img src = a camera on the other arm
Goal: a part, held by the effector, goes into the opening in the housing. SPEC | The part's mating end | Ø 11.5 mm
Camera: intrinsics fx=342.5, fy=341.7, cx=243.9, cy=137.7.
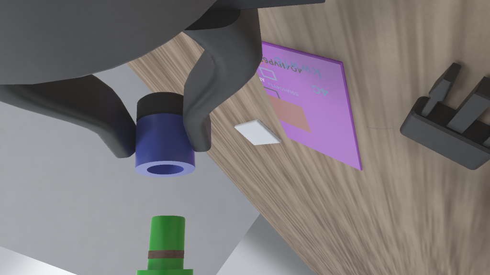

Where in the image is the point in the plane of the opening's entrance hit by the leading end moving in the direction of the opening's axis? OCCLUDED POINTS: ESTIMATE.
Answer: (168, 168)
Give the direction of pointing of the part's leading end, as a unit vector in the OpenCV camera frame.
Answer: [-0.02, -0.94, 0.35]
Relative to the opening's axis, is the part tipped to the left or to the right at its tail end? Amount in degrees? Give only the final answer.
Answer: Left, 3.3°
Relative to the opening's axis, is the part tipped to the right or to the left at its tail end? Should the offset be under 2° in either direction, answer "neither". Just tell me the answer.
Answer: Left
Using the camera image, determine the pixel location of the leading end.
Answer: (168, 217)
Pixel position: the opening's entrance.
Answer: (165, 169)
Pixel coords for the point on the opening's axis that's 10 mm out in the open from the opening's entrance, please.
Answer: (165, 197)
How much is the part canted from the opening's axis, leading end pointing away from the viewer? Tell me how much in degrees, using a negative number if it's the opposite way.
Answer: -0.8
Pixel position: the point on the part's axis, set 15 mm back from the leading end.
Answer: (165, 264)
